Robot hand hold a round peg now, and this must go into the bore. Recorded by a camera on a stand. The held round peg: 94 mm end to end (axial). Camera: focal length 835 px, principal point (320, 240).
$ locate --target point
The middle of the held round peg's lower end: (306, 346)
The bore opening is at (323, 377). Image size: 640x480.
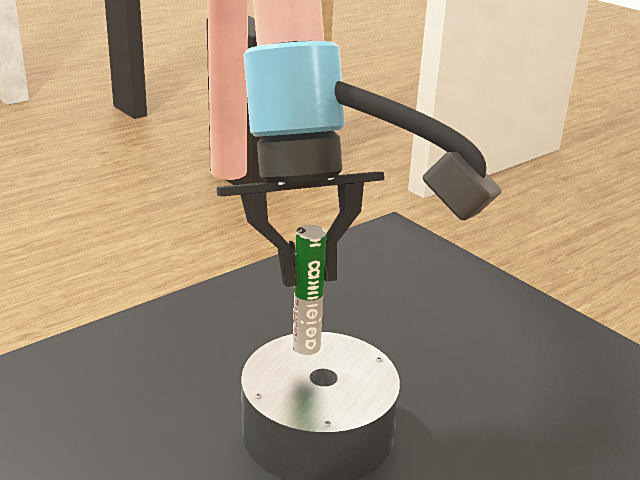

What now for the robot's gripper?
Shift the round peg 13.4 mm right and 9.7 mm towards the camera. Then guide it straight in.

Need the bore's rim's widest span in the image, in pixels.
28 px

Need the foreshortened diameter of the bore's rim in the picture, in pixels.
18 px

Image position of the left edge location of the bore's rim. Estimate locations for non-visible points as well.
(309, 376)

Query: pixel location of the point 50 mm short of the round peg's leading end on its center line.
(309, 288)

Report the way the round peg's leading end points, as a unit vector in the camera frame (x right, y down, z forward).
[-0.04, 0.87, 0.49]

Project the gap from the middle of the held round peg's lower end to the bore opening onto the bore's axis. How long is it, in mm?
19.7 mm

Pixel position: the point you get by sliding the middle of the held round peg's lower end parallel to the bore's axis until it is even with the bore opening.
(305, 368)
